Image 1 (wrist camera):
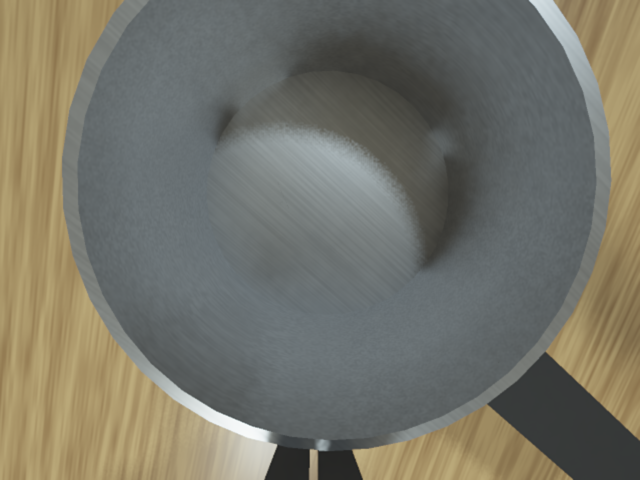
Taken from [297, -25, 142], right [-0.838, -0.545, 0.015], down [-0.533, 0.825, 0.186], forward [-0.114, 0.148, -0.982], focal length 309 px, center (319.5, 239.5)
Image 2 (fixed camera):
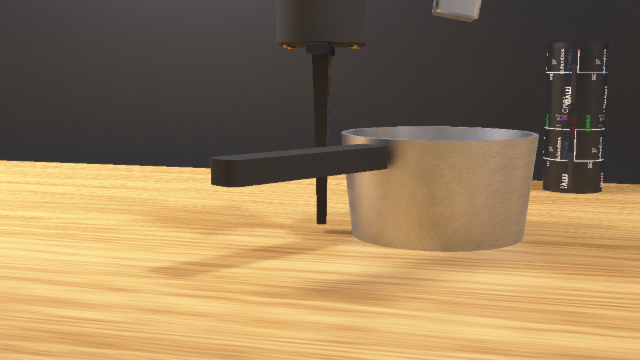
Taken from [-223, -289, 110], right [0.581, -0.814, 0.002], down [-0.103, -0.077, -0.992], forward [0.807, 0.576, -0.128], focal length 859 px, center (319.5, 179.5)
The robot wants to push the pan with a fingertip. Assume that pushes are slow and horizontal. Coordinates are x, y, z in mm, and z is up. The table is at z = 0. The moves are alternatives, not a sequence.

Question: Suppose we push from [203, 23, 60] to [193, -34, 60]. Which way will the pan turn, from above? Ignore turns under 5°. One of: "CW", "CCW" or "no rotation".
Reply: CCW

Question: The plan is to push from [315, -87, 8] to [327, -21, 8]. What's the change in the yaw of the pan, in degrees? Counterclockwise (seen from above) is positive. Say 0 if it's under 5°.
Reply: 34

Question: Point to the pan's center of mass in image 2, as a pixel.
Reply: [430, 195]

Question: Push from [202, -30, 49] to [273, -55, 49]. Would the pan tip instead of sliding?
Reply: No.

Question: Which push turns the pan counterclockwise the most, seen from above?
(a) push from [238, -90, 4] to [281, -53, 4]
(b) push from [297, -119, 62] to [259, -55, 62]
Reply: (a)

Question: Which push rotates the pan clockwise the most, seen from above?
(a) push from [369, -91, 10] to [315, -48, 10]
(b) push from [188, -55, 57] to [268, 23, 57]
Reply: (b)

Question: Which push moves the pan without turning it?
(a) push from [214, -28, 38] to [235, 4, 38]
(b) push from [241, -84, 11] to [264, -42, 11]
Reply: (b)
